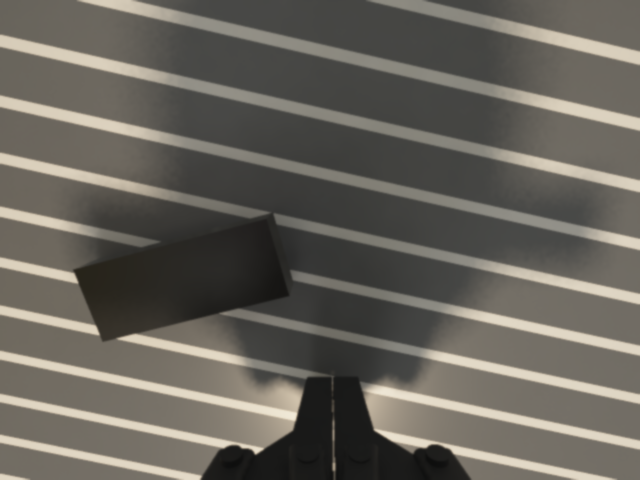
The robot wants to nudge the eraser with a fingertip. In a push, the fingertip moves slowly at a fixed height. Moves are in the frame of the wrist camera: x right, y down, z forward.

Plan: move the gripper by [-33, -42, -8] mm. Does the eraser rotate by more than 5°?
Yes.
